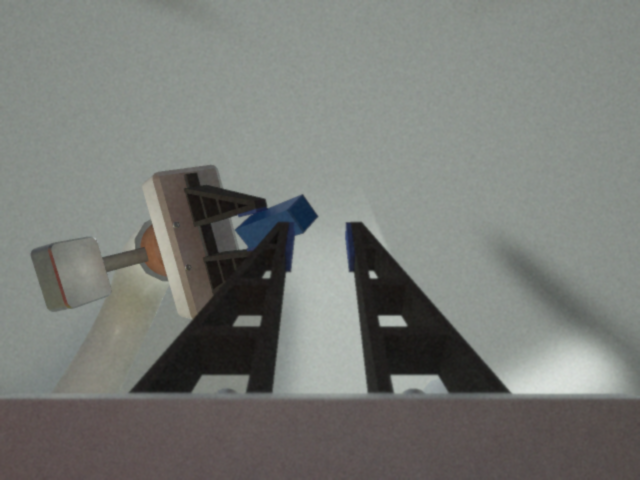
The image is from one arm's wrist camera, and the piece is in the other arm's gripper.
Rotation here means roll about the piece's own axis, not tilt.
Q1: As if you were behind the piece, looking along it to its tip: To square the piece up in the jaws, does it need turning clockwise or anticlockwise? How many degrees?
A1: Anticlockwise, 25°

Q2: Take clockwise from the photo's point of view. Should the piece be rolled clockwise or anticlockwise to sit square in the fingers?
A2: Clockwise

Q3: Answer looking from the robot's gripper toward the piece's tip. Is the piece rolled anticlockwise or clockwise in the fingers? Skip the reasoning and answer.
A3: Clockwise
